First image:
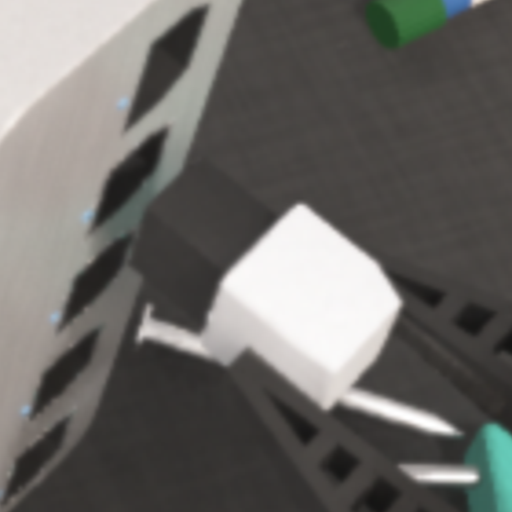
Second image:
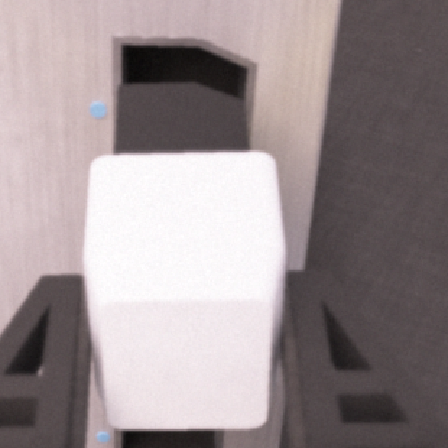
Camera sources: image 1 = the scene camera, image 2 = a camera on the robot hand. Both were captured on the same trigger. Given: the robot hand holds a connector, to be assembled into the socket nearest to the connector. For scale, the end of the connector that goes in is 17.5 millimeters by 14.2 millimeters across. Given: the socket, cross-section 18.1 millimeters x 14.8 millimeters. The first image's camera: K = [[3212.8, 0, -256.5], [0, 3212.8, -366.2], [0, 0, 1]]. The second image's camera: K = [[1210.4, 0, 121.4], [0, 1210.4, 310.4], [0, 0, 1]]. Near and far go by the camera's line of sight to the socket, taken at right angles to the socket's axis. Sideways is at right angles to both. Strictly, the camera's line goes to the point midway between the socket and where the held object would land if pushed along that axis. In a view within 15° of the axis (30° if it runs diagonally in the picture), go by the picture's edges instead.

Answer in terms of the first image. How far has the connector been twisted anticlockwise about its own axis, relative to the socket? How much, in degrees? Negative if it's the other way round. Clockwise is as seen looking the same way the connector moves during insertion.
3

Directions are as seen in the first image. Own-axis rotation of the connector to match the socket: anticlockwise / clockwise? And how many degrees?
Clockwise, 3°

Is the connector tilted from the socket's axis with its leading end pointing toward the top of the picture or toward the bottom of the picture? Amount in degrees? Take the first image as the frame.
Down, 1°

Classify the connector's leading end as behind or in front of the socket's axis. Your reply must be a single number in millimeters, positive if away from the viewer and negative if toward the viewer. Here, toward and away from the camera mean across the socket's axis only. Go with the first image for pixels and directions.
0.1

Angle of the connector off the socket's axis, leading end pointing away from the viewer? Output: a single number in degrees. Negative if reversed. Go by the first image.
-1
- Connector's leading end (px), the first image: x=166, y=205
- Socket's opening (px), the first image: x=130, y=175
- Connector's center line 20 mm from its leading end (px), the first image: x=272, y=292
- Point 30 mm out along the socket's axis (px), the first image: x=286, y=308
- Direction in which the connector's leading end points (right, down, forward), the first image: [-0.72, -0.56, 0.41]
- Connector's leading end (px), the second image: x=182, y=145
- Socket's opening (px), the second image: x=182, y=111
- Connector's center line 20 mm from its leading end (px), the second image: x=184, y=259
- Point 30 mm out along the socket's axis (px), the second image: x=178, y=278
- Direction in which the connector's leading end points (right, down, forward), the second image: [0.03, -0.69, 0.72]
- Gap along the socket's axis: 7.0 mm
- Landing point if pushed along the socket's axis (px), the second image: x=183, y=111
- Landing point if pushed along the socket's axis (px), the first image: x=131, y=175
